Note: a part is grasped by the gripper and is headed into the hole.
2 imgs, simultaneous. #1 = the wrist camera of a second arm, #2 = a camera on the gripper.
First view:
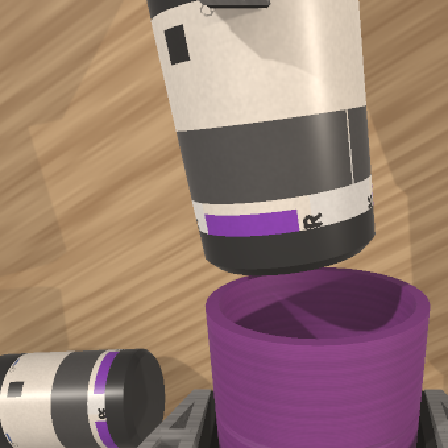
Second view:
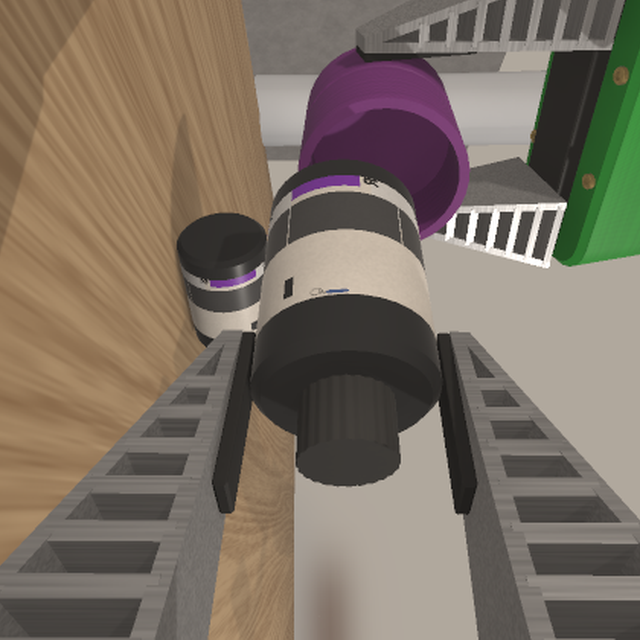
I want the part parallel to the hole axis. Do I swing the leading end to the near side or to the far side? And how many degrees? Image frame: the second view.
far side, 7°
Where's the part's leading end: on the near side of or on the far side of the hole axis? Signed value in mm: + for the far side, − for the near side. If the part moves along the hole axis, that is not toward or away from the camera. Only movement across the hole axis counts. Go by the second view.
5.1
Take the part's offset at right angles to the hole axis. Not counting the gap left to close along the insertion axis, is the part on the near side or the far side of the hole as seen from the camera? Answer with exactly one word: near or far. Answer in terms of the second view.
far
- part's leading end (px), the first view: (291,250)
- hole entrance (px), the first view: (317,298)
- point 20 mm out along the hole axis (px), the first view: (317,195)
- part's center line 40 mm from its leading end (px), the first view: (258,31)
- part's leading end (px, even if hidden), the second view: (343,213)
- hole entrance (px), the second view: (383,180)
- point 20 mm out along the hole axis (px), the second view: (387,224)
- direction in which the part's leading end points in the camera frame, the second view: [-0.02, -0.70, 0.71]
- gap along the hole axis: 7.2 mm
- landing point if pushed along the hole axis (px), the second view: (343,198)
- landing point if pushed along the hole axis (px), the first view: (292,282)
